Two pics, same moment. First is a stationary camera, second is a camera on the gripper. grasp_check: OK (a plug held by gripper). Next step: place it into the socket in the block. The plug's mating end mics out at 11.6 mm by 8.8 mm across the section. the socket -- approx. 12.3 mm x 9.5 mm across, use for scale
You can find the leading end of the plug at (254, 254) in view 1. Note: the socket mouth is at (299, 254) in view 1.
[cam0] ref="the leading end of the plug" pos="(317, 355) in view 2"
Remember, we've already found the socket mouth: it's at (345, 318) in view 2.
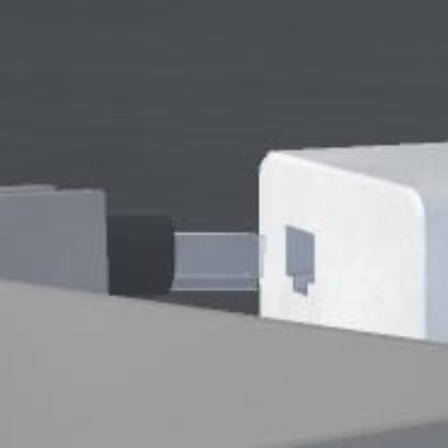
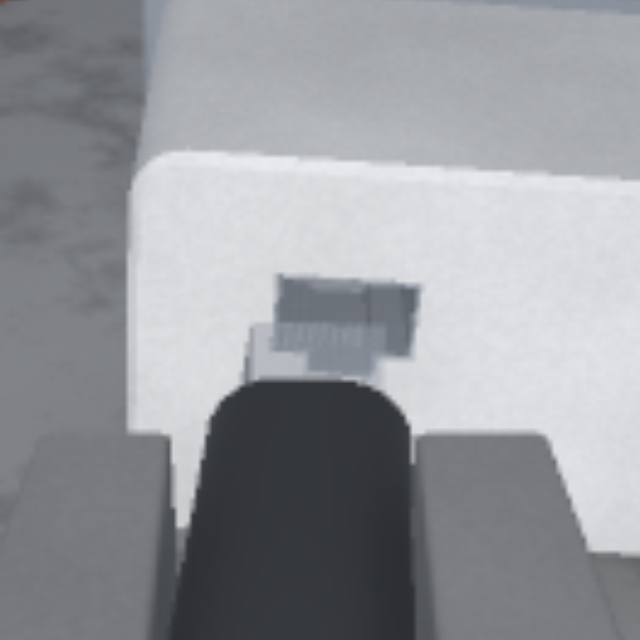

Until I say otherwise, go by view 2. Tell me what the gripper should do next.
Swing the plug's tail end 3° to the right and 3° further from the camera, pivoting on its tip. Turn it 4° clockwise, as seen from its tail end. Shift the plug 2.6 mm to the right. Then guide it straight in.
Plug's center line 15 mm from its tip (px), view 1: (162, 254)
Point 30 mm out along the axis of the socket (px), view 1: (118, 264)
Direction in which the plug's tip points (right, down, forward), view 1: [0.99, -0.01, 0.17]
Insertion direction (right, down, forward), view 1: [0.97, -0.07, 0.22]
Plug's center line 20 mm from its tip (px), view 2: (306, 481)
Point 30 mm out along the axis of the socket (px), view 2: (355, 521)
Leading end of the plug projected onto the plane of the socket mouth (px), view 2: (316, 316)
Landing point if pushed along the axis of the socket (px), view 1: (294, 252)
